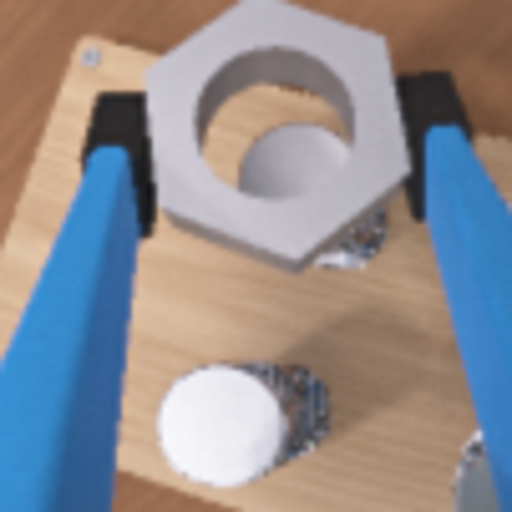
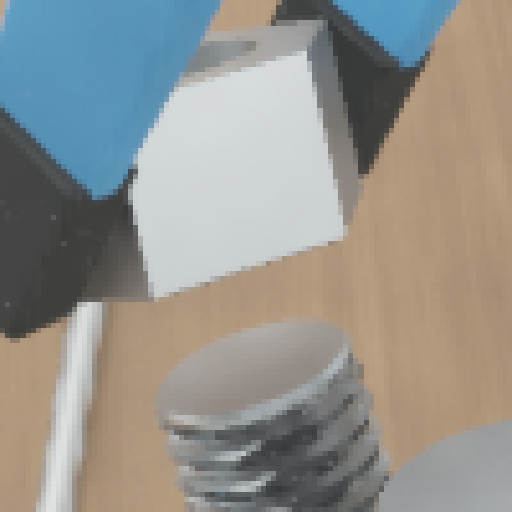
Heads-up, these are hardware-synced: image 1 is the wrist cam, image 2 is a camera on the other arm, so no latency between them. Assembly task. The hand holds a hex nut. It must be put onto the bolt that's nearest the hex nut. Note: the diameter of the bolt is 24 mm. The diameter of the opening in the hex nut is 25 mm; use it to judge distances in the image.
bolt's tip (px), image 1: [298, 180]
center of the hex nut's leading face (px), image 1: [276, 151]
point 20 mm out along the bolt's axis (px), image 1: [280, 161]
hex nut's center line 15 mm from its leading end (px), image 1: [275, 130]
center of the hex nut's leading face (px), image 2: [186, 247]
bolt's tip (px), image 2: [251, 366]
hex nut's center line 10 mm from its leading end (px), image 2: [167, 159]
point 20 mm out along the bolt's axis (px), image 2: [199, 203]
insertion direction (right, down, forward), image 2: [0.27, 0.94, 0.19]
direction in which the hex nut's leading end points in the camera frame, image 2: [0.21, 0.98, 0.05]
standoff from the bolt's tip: 15.2 mm
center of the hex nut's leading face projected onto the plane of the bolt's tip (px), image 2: [226, 370]
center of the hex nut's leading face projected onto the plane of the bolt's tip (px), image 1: [290, 165]

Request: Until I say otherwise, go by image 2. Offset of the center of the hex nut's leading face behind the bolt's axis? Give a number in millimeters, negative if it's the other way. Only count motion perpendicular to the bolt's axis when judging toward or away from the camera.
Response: 1.3

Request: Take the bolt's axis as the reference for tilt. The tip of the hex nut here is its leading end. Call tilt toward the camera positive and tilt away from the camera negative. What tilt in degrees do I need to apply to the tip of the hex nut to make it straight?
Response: -7.3°

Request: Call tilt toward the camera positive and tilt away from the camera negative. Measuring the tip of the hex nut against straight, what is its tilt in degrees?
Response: +7.3°

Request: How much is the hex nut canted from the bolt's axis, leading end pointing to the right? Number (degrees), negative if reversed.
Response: -5.2

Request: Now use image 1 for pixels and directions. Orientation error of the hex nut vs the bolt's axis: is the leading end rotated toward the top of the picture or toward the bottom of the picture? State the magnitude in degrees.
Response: 2.4° down

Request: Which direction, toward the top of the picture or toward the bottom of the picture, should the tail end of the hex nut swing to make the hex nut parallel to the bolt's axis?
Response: down

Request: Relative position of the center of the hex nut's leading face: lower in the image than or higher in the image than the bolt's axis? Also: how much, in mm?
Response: 2.8 mm higher

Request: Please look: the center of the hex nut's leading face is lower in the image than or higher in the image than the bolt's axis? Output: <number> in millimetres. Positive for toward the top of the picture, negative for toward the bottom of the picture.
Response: 2.8

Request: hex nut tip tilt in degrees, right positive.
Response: -8.6

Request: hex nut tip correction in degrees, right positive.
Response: 8.6
